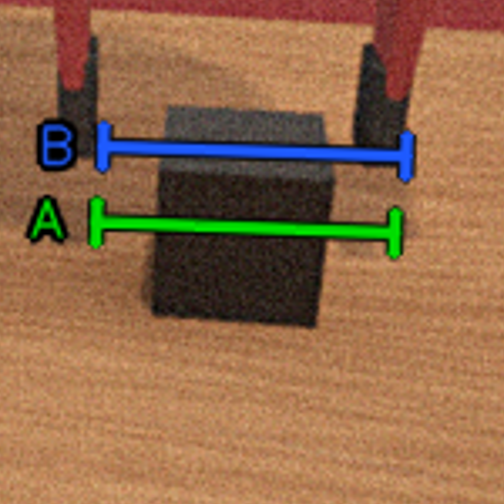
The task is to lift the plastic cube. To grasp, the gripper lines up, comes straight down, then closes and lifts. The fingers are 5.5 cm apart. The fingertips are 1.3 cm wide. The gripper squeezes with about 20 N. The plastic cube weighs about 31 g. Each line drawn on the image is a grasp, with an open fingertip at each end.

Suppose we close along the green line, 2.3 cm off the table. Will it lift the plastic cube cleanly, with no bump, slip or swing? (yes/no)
yes
